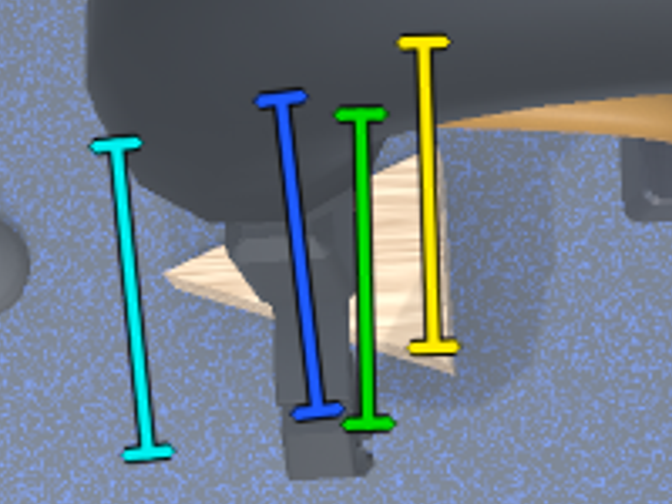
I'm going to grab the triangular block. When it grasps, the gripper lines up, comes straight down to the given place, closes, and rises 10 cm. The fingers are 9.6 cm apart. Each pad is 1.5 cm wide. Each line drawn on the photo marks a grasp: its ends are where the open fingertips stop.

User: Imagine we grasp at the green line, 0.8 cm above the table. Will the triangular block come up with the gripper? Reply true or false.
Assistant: true
